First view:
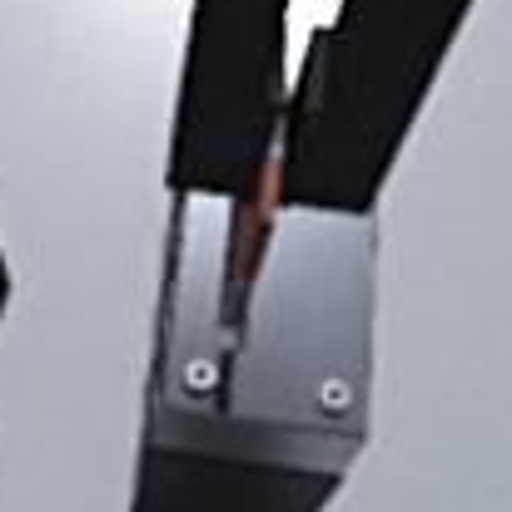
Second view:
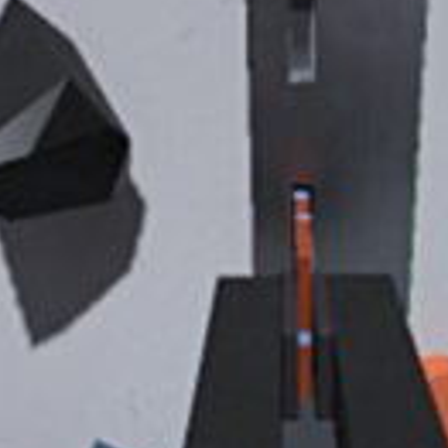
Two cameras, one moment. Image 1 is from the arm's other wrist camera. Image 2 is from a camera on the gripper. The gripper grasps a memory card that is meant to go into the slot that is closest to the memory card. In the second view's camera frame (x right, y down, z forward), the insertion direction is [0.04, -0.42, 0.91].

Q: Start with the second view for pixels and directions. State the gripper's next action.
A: It's lined up and straight, so slide it straight in.
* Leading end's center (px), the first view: (239, 260)
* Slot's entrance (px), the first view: (237, 271)
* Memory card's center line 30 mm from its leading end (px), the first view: (272, 149)
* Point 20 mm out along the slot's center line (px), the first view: (258, 204)
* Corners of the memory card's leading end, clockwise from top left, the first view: (239, 191), (252, 193), (239, 333), (224, 330)
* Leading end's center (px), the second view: (300, 257)
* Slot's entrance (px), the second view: (301, 254)
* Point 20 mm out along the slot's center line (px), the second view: (304, 294)
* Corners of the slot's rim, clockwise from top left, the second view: (290, 185), (313, 185), (312, 317), (291, 317)
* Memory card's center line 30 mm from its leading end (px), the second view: (303, 324)
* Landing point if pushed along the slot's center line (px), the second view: (300, 251)
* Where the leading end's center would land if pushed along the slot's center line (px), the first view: (236, 269)
